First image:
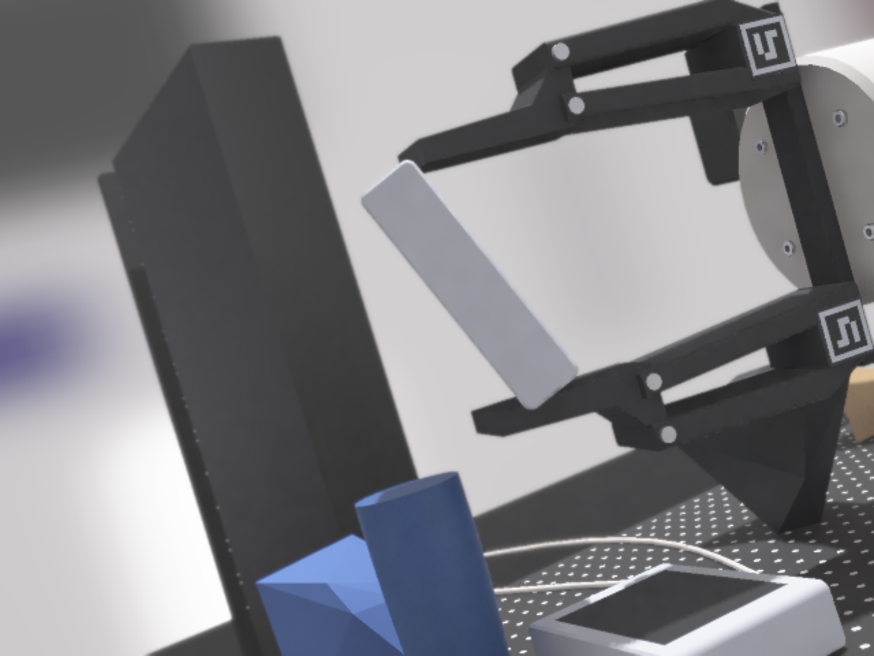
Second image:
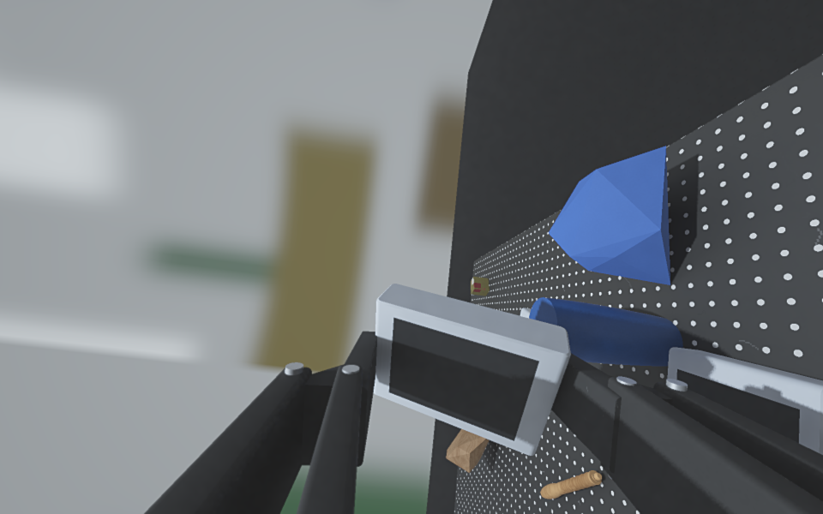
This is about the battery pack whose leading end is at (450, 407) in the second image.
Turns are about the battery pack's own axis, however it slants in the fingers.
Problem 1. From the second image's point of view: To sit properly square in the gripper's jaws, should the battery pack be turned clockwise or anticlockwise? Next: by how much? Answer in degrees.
23° anticlockwise

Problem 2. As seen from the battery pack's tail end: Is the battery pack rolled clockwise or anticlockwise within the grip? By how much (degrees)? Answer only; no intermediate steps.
23° clockwise

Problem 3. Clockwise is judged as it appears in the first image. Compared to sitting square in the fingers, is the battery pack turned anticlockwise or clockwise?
Anticlockwise

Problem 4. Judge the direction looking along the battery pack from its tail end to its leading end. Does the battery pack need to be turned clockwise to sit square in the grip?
No
